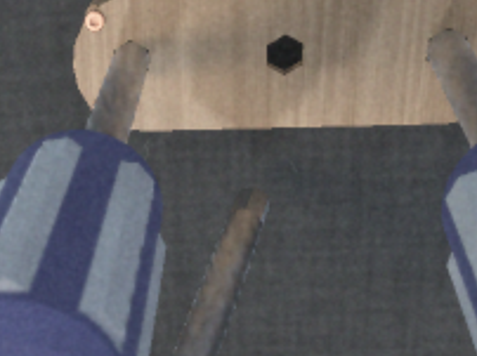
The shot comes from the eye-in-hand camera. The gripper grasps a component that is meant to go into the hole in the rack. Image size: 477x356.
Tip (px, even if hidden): [253, 199]
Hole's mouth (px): [284, 54]
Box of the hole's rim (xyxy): [266, 35, 303, 74]
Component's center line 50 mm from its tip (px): [200, 341]
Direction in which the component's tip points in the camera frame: [0.33, -0.64, 0.69]
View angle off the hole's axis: 17°
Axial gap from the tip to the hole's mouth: 4.3 mm
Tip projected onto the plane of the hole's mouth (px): [253, 192]
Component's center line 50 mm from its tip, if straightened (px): [254, 311]
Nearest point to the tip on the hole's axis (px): [285, 61]
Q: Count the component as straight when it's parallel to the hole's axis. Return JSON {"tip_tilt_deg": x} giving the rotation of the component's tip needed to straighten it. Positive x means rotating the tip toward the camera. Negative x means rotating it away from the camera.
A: {"tip_tilt_deg": -8}
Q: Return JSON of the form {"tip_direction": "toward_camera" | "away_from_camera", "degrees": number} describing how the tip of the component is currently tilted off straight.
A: {"tip_direction": "toward_camera", "degrees": 8}
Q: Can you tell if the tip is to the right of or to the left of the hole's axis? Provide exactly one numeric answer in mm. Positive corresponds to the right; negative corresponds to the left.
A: -8.0
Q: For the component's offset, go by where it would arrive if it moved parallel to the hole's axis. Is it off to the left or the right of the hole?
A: left
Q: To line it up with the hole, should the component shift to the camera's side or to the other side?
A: the camera's side
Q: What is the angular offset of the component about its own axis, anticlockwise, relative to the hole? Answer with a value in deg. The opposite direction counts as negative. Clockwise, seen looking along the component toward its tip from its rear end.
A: -5
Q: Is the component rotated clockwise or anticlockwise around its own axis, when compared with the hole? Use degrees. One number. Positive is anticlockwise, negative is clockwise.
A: -5
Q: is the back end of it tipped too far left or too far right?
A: left
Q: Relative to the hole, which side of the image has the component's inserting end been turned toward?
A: Right
